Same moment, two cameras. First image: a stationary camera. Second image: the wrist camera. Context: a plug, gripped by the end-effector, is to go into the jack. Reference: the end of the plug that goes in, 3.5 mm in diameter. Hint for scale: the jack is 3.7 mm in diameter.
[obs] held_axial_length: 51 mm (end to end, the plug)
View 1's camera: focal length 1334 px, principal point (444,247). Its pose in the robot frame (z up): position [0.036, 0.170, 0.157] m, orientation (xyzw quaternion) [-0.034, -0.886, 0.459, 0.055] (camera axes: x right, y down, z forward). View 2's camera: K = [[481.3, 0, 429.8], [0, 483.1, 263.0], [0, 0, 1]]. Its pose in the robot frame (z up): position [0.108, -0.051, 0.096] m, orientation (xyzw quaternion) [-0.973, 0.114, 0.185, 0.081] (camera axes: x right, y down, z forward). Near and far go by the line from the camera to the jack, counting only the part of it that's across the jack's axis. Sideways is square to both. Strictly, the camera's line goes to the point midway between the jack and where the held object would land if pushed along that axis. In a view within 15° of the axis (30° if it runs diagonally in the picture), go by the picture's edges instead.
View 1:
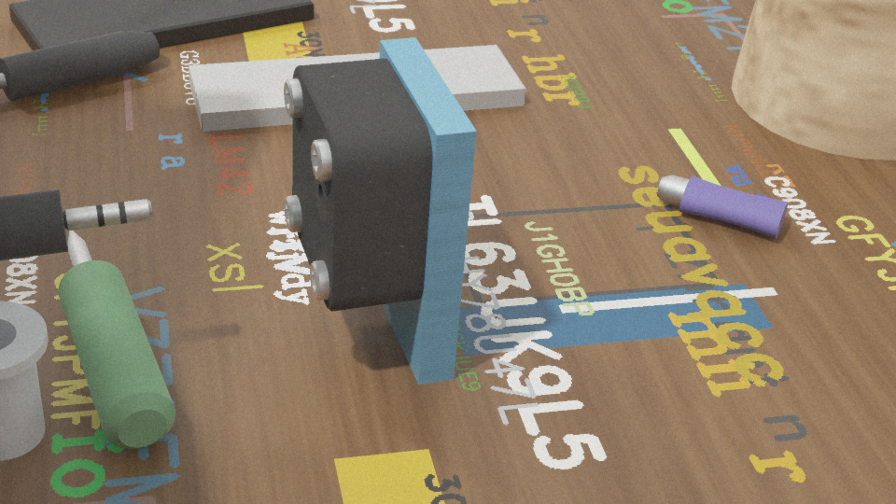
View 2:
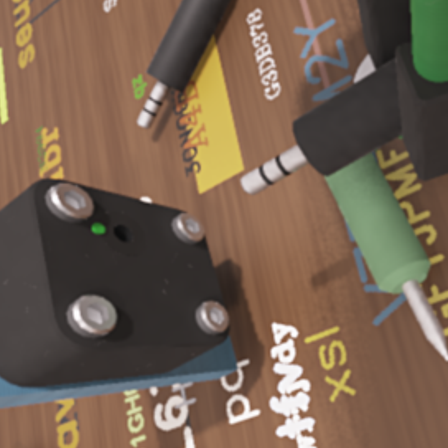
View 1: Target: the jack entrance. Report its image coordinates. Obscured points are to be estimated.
(321,194)
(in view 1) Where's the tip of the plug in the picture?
(151,209)
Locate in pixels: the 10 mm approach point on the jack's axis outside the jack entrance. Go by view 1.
(261,201)
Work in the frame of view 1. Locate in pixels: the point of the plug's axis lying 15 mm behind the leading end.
(57,221)
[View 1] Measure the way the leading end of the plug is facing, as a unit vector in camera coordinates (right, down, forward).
[0.96, -0.14, 0.24]
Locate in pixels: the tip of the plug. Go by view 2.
(246,187)
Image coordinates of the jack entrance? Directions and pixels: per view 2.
(123,233)
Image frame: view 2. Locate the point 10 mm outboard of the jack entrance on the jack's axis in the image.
(159,208)
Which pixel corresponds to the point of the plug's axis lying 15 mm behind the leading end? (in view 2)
(318,145)
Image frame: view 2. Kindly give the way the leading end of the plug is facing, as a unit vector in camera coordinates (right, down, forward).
[-0.87, 0.41, 0.27]
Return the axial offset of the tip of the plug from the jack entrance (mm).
27.3
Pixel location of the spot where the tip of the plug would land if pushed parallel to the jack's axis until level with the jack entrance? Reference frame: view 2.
(139,258)
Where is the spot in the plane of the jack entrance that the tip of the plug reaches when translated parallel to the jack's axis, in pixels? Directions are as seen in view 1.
(314,190)
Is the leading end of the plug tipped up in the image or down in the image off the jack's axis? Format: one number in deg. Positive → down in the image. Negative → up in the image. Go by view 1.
-1
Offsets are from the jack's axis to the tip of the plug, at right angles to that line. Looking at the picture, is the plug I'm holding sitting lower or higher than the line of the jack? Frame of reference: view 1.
higher
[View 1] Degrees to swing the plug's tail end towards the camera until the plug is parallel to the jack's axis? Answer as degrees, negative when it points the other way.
2
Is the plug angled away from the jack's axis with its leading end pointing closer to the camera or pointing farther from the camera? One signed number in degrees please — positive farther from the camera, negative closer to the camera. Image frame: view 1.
-2
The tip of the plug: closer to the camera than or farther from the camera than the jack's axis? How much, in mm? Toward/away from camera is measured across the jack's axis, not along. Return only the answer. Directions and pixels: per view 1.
5.2 mm farther
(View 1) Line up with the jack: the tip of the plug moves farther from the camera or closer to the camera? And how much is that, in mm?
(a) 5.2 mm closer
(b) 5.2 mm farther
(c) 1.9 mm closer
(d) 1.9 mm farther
a
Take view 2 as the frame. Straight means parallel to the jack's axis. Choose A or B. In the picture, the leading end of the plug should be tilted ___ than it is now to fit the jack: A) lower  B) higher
A
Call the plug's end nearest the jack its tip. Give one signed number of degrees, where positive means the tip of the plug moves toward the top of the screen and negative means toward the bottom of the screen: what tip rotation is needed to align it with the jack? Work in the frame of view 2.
-2
